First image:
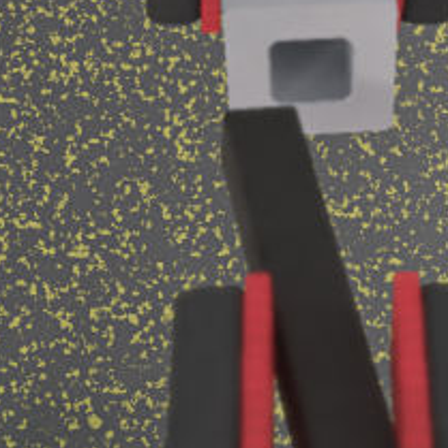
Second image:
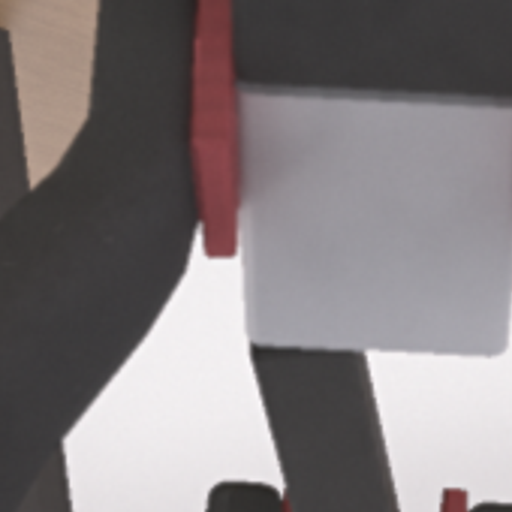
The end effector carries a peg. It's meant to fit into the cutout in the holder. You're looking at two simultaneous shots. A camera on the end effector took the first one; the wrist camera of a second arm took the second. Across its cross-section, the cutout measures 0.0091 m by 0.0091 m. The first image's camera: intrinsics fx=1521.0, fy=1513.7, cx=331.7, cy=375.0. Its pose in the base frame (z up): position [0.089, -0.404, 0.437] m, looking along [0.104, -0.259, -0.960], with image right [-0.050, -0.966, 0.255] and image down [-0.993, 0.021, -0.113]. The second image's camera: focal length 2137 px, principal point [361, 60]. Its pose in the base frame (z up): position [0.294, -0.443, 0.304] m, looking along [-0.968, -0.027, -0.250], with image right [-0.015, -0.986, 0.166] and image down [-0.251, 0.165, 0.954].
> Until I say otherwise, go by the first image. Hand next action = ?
Swing the peg's tail end 8.6° left, pivoting on its tip. Roll it 6.0° counterclockwise, as seen from its tail end. Shift the peg 6 mm right and 1 mm towards the camera. Then push it straight in.

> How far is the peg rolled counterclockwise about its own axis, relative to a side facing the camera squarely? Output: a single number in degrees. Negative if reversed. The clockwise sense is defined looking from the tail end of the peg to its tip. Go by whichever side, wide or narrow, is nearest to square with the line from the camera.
-14.9

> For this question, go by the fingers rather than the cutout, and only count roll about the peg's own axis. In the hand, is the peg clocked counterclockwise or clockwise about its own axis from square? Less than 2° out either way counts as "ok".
clockwise
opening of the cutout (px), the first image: [311, 72]
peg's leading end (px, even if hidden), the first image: [257, 133]
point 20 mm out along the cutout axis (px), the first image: [322, 201]
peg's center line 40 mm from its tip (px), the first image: [338, 425]
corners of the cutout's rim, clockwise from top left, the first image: [268, 42], [352, 38], [352, 101], [271, 105]
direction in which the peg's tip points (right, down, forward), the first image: [-0.21, -0.77, 0.60]
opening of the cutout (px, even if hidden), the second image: [382, 250]
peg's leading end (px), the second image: [299, 312]
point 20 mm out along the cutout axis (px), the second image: [378, 416]
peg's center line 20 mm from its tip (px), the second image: [337, 468]
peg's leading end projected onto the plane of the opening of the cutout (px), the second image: [297, 237]
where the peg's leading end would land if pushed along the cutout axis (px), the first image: [254, 80]

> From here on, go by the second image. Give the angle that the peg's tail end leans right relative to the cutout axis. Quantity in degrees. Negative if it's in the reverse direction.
8.5
